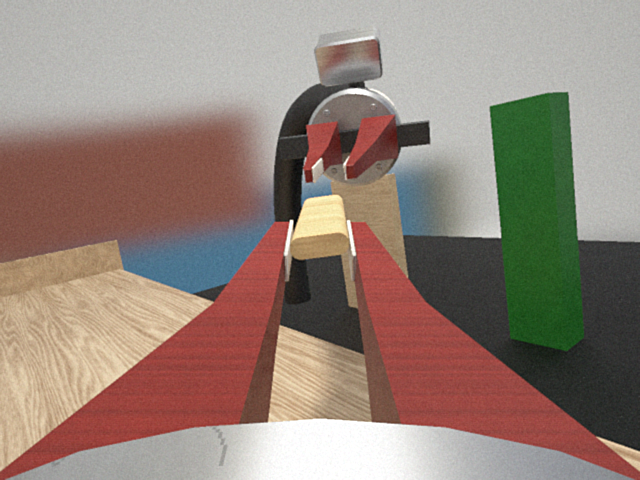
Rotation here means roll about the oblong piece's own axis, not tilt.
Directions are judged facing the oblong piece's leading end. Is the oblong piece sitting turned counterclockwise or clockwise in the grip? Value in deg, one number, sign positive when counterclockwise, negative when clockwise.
-8

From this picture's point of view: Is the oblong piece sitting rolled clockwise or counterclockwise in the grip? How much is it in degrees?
counterclockwise, 8°
